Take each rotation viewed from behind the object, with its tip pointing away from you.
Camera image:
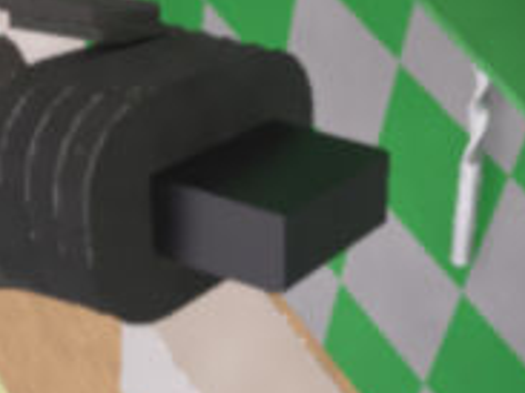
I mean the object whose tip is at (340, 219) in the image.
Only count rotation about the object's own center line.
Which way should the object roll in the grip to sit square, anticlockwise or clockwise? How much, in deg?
Anticlockwise, 8.3°

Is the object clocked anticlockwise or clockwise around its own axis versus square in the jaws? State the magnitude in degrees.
Clockwise, 8.3°
